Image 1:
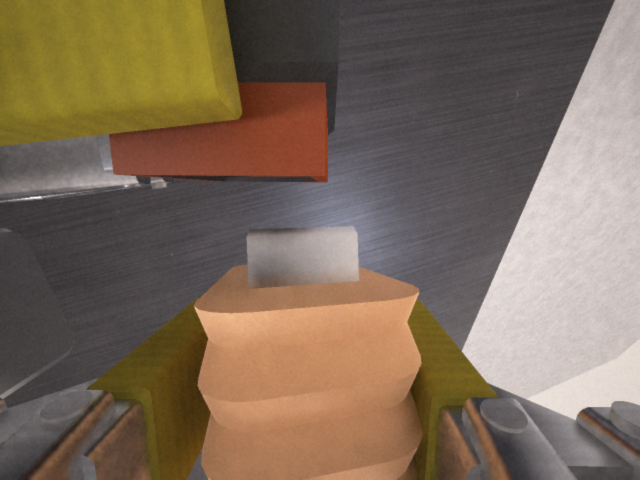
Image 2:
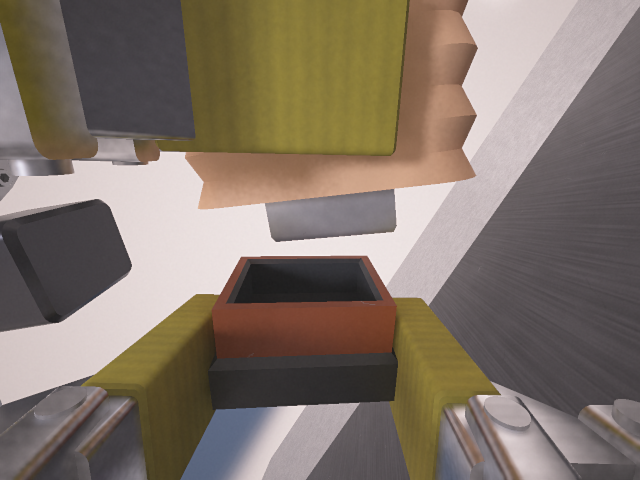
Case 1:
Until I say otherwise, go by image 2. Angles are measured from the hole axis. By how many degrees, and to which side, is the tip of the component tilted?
9° to the right
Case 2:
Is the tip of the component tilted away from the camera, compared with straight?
No
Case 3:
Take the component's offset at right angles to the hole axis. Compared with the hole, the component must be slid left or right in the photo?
Left
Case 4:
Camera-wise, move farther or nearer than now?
Nearer
